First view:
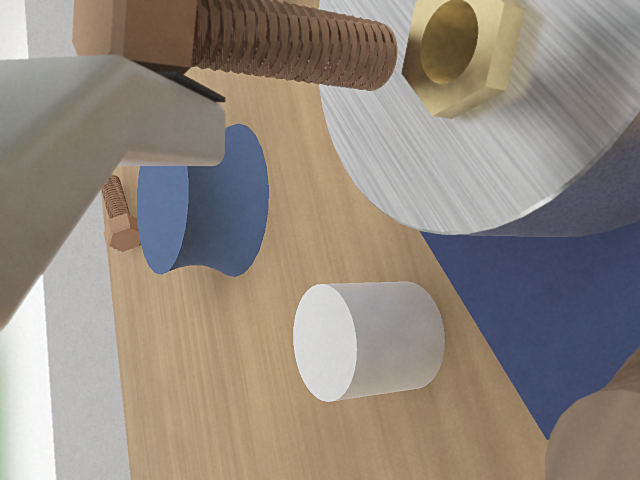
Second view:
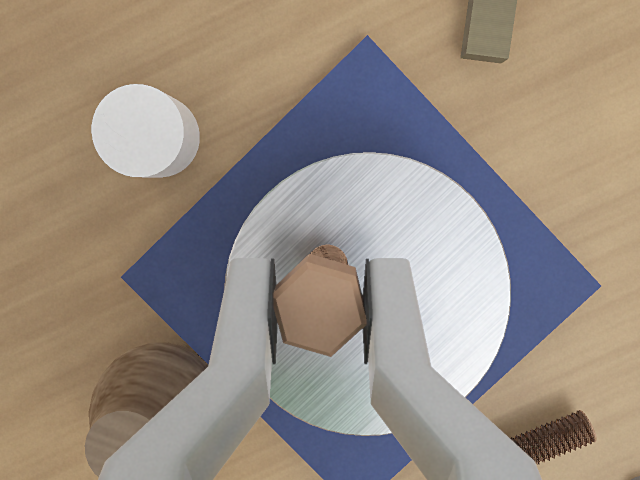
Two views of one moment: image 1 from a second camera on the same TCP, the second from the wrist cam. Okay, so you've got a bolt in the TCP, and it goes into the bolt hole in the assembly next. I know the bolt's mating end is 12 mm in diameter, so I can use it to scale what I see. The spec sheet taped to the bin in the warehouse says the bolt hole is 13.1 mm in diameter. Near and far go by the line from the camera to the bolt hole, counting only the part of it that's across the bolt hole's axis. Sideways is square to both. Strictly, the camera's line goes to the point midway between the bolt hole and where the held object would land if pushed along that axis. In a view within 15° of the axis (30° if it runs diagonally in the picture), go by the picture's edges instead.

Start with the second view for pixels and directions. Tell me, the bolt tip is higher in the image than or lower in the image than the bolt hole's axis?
higher
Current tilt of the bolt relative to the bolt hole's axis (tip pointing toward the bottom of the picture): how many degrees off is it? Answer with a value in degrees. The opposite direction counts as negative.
-4
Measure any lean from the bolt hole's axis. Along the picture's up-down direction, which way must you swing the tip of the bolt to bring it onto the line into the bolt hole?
Downward
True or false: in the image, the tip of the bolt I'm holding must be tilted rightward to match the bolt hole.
False
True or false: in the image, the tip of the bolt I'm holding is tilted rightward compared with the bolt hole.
True
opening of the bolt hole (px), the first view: (447, 41)
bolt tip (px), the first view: (376, 57)
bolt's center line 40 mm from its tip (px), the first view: (162, 21)
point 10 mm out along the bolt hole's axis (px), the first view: (399, 30)
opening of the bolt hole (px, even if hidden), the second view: (326, 313)
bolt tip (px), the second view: (327, 264)
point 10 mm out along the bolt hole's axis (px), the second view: (326, 321)
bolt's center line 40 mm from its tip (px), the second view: (320, 299)
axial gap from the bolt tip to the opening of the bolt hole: 3 mm
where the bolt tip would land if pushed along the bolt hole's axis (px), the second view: (327, 262)
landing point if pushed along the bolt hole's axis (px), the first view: (388, 59)
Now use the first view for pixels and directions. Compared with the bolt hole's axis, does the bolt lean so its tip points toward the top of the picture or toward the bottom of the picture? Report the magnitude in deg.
up, 1°
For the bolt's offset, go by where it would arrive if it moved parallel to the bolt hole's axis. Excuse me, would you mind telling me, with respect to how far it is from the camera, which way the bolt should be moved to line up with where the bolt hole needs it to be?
Nearer the camera
